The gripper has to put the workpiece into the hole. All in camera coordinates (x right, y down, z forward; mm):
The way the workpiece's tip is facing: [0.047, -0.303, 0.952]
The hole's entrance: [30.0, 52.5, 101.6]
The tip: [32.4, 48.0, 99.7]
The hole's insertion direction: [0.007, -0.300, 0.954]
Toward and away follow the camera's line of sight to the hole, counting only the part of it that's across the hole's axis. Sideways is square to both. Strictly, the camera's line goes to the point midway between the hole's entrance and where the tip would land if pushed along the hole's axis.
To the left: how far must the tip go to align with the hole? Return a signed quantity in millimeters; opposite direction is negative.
4
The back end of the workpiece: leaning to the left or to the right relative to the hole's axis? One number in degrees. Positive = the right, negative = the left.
-2.2
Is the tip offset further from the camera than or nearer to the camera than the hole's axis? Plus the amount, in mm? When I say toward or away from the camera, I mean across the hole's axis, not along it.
nearer, 4 mm
